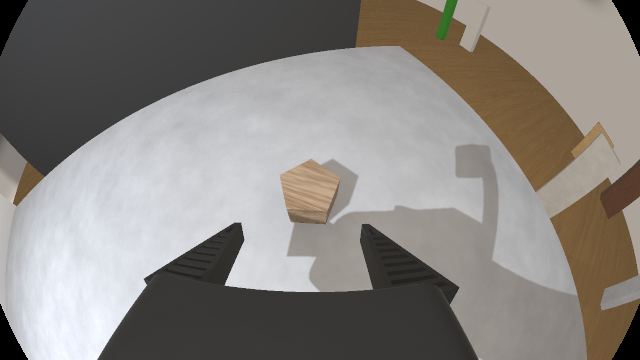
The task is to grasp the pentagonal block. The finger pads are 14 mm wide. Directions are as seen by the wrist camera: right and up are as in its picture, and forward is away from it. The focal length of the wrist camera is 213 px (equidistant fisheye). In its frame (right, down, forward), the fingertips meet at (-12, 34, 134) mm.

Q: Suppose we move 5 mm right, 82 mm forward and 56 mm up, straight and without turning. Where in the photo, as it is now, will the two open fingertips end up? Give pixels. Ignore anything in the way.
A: (275, 159) and (351, 159)

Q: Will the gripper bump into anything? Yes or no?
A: No
